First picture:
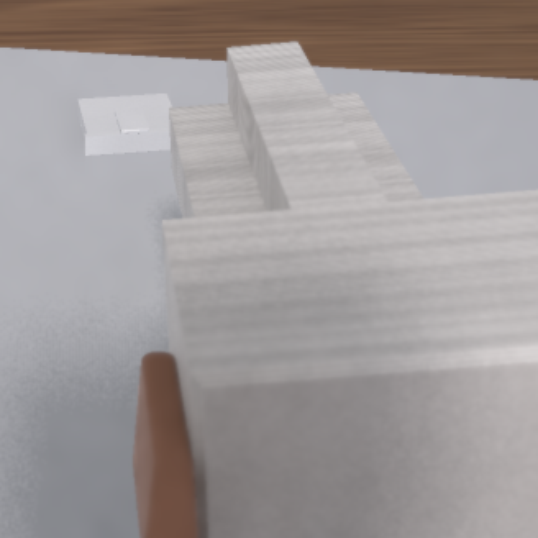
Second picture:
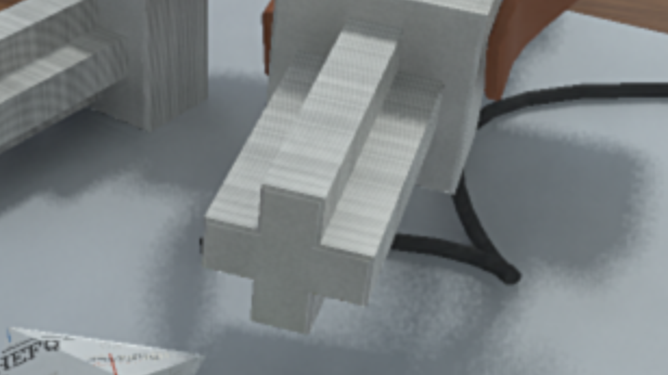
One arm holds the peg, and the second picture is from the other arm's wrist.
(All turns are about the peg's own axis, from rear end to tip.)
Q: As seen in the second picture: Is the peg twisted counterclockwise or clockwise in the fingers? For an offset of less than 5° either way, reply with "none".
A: Clockwise
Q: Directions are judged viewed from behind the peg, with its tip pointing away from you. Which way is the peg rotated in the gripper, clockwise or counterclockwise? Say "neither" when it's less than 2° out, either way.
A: Counterclockwise
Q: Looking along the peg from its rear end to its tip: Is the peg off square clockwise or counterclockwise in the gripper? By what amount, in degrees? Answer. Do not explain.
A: Counterclockwise, 7°
